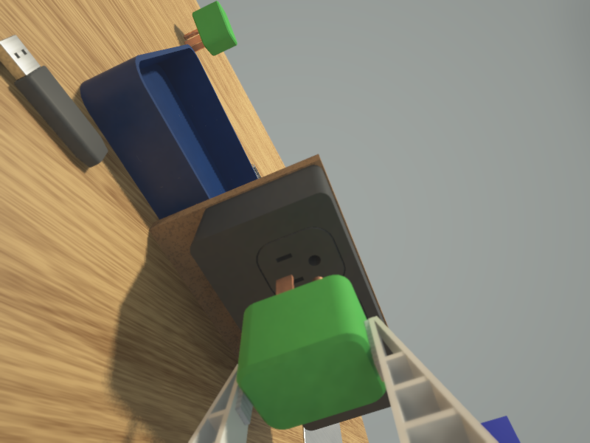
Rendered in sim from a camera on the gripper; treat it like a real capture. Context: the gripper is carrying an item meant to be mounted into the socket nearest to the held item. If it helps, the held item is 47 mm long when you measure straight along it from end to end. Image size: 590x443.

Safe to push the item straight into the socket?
Yes. It's lined up and straight, so slide it straight in.

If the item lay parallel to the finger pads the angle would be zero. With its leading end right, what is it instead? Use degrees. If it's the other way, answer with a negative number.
0

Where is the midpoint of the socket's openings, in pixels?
(301, 265)

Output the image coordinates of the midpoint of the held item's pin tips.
(303, 286)

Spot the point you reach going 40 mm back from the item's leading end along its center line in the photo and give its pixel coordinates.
(311, 368)

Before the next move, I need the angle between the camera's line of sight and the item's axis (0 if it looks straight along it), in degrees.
37°

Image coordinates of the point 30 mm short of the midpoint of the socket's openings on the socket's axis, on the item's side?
(305, 313)

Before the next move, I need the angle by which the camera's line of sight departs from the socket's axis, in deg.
33°

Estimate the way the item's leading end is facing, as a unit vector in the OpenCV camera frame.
[-0.05, -0.47, 0.88]

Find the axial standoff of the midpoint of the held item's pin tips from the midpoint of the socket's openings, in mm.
14 mm

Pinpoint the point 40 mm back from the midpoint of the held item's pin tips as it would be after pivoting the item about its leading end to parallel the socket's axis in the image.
(311, 368)

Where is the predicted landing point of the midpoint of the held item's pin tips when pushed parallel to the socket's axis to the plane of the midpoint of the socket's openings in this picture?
(301, 265)

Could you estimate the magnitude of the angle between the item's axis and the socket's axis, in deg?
0°
